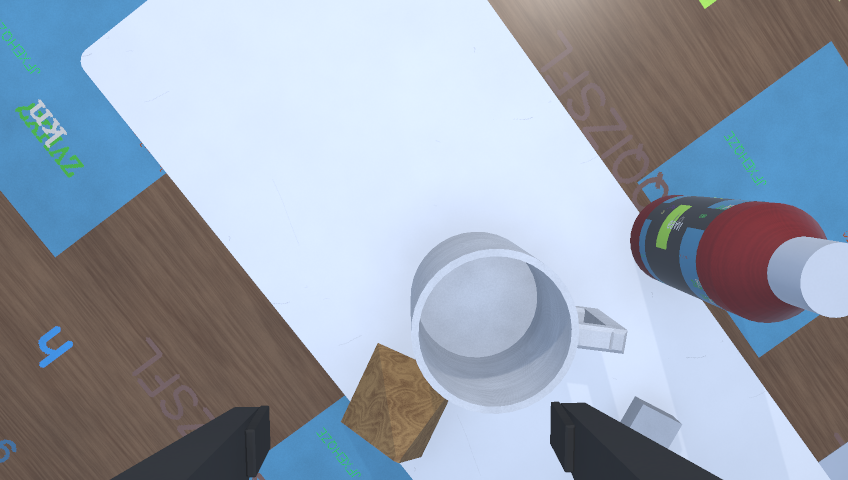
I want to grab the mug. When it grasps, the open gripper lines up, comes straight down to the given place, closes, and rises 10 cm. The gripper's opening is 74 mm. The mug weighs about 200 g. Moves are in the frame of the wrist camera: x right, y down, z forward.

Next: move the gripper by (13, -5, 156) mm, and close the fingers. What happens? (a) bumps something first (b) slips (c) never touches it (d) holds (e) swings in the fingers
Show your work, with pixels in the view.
Open fingertips: (370, 325) and (514, 324)
Their height above the table: 52 mm
Way in: clear.
The fingers overlap it by 31 mm from their tips.
Width at the pads: 4 mm
Once gripped, the pads press on it head-on.
Weight: about 200 g
Center of mass: (494, 311), 43 mm horizontally from the middle of where it's gripped
The pads can hold that.
Answer: d

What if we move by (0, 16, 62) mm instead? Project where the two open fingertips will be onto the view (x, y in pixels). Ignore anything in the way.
(313, 420) and (516, 417)

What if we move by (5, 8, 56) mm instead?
(323, 403) and (531, 400)

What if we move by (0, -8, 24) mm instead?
(289, 376) and (534, 373)

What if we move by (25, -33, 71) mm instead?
(382, 283) and (577, 281)

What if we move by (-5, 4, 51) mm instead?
(292, 395) and (507, 393)

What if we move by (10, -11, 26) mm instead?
(323, 365) and (565, 362)

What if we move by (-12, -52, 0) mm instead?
(223, 227) and (503, 225)

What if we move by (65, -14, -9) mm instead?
(523, 380) and (815, 377)
